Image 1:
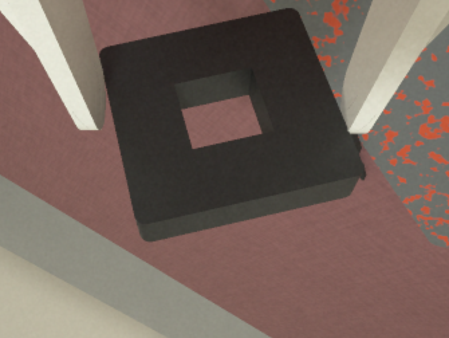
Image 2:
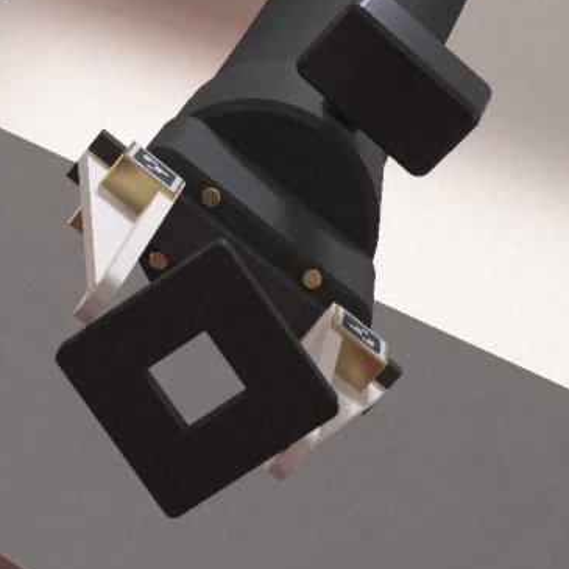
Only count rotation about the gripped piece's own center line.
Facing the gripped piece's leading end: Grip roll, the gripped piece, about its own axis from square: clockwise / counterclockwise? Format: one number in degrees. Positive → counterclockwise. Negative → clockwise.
-16

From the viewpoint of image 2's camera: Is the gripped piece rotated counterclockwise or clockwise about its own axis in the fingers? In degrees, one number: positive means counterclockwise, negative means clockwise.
-16
